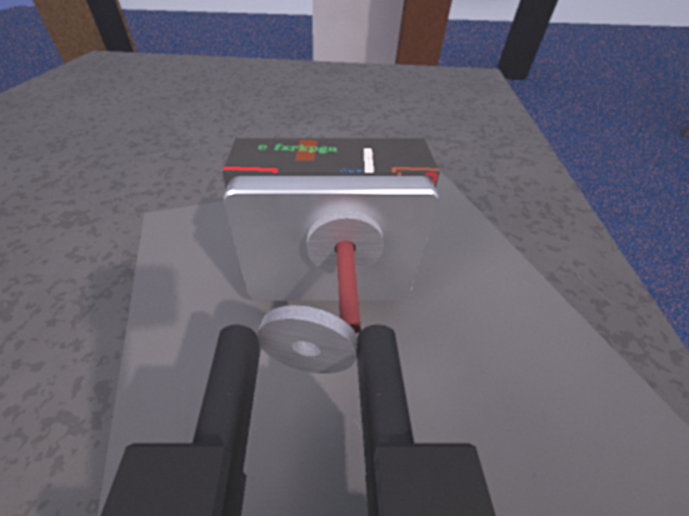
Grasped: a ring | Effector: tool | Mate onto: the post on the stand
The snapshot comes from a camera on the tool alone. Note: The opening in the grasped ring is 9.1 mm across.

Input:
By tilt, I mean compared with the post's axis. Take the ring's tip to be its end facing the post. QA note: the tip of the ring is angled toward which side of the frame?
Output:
Right
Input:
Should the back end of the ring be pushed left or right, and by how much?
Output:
Right, 11°
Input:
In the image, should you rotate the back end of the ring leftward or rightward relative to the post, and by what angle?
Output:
Rightward, 11°
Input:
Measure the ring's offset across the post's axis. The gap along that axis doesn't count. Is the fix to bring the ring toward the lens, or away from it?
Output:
Away from the lens, 1.9 mm.
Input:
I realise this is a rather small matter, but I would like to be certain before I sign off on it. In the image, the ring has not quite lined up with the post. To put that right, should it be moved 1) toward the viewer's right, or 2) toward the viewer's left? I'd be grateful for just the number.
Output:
1
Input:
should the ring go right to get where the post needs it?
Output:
yes
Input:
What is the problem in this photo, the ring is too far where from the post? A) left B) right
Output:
A
